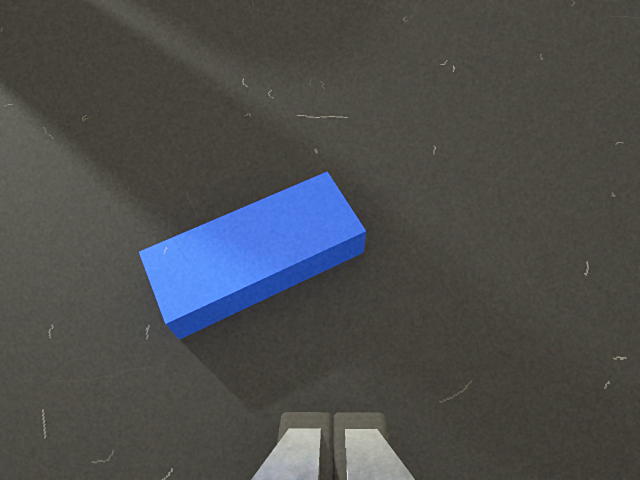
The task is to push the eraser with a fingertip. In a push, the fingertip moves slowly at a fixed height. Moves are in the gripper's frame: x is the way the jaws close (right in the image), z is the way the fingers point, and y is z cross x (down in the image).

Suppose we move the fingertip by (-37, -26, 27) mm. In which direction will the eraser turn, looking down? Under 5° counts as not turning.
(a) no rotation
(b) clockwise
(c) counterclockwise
b

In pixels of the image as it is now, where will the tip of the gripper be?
(188, 276)
